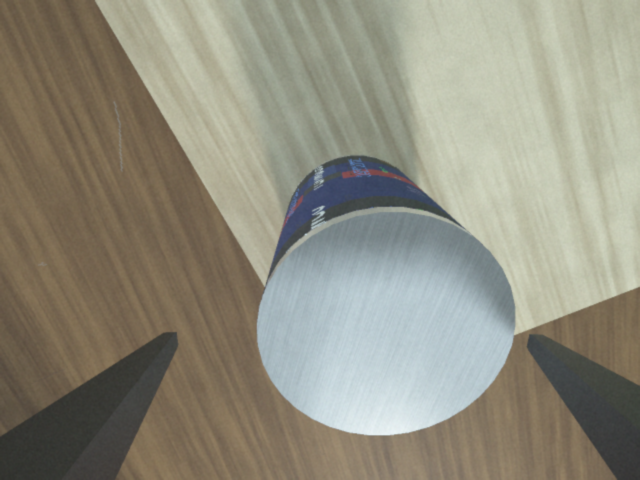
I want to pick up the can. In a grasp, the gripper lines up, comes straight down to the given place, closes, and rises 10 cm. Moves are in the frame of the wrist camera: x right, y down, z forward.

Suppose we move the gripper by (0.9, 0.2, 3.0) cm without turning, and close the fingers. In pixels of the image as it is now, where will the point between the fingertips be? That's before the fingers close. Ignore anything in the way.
(372, 323)

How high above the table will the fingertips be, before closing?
8.4 cm

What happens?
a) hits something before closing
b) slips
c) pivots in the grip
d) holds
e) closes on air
d

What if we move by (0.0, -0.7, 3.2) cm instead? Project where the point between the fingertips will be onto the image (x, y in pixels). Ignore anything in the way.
(345, 297)

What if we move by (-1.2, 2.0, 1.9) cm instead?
(311, 384)

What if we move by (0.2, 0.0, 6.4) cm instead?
(346, 303)

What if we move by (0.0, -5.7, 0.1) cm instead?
(354, 141)
